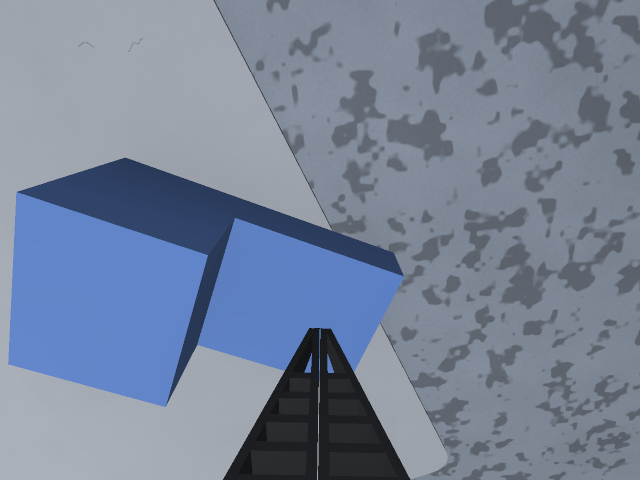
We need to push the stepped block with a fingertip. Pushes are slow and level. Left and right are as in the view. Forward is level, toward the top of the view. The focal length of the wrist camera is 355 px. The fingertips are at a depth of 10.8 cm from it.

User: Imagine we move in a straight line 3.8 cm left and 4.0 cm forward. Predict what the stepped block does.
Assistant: It slides, and turns counterclockwise by about 25° (seen from above).
